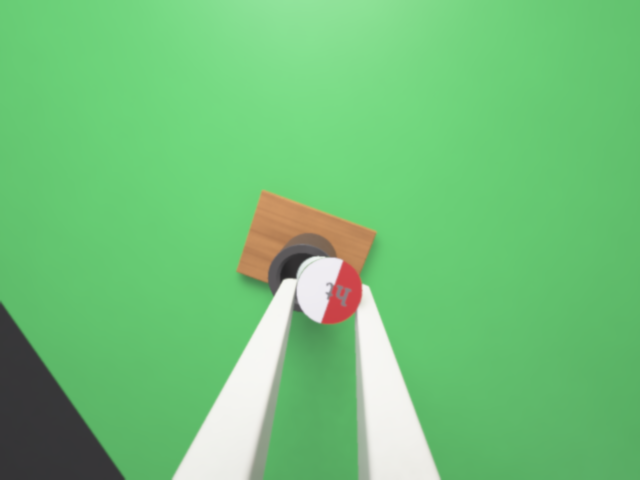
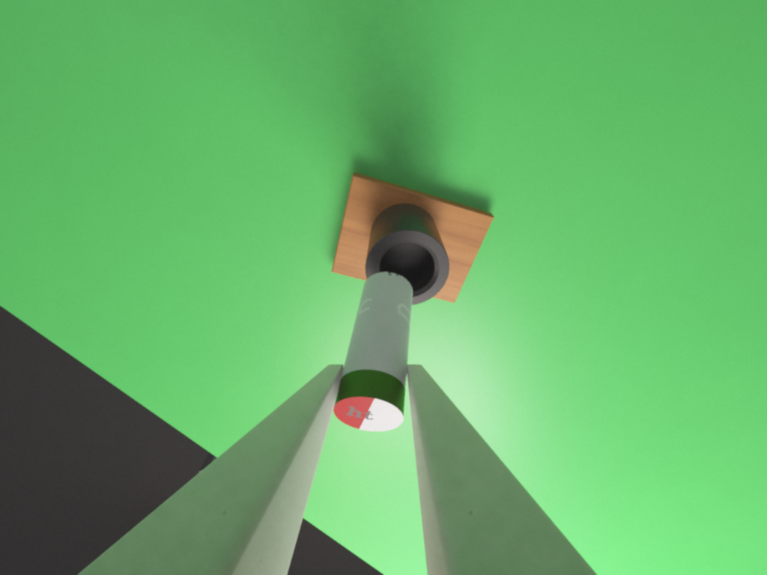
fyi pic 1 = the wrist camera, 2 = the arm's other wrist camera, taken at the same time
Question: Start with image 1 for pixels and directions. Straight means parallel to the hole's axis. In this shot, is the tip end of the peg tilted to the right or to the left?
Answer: It's tilted to the left.
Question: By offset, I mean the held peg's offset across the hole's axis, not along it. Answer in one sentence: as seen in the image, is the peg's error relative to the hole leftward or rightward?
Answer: Its error is rightward.
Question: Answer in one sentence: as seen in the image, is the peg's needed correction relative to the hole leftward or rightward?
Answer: Its needed correction is leftward.
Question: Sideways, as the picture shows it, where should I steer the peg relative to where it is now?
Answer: Further left
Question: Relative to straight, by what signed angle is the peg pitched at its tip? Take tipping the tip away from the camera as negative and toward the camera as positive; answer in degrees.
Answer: -13°
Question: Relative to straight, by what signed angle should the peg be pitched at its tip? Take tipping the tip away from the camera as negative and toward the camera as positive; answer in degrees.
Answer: +13°
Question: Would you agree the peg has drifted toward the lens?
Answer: Yes
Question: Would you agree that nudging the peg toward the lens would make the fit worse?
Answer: Yes
